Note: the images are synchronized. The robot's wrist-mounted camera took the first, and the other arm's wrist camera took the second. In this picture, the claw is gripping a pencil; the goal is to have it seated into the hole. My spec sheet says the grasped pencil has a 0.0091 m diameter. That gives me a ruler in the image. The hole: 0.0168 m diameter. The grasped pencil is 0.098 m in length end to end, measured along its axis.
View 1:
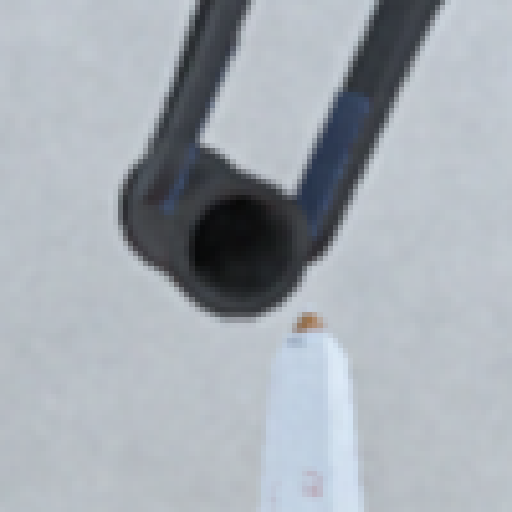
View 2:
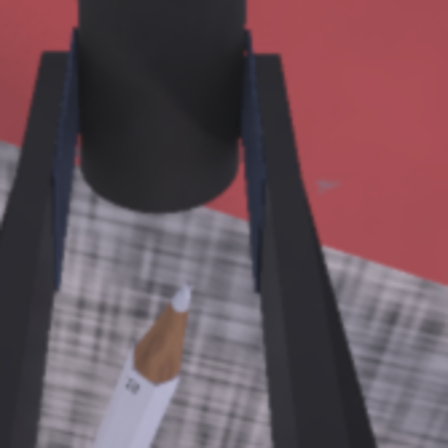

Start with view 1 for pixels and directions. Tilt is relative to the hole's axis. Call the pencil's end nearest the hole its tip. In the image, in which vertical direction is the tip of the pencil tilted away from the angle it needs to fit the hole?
Up
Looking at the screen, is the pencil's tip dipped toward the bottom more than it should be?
No
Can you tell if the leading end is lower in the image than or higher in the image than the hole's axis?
Lower
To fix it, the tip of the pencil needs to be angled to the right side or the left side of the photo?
It needs to be angled to the left side.
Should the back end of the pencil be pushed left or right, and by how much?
Right, 17°
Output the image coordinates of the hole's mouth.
[242, 249]
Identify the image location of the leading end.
[309, 310]
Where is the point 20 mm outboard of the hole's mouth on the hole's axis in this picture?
[276, 273]
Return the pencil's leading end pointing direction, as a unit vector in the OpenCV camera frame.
[0.00, -0.31, 0.95]
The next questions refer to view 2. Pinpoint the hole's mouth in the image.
[159, 161]
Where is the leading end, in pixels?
[188, 283]
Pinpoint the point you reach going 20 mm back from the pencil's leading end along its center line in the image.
[157, 358]
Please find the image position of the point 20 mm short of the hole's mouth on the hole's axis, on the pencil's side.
[157, 272]
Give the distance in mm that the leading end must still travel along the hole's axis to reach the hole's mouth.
25 mm
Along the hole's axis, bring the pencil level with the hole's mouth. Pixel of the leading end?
[192, 149]
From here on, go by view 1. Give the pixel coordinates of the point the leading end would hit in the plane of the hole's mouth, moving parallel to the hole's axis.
[263, 276]
